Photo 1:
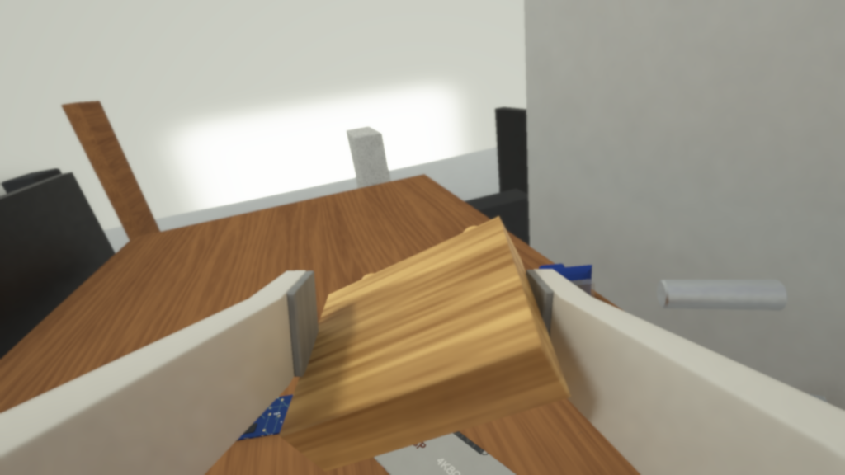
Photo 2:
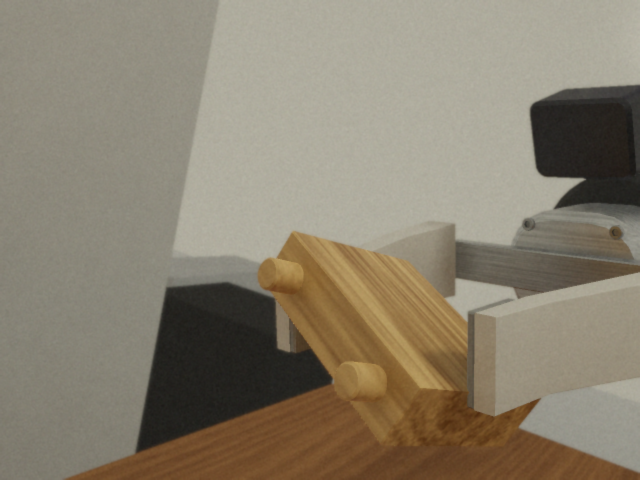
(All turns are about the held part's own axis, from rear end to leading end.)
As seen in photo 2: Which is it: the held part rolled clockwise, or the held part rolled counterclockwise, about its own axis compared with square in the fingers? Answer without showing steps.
clockwise

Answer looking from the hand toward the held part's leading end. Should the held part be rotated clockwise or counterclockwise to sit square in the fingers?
clockwise

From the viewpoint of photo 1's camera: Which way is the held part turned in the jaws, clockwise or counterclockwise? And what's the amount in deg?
counterclockwise, 29°

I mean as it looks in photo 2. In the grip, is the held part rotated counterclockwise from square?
no

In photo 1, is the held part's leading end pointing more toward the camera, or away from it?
away
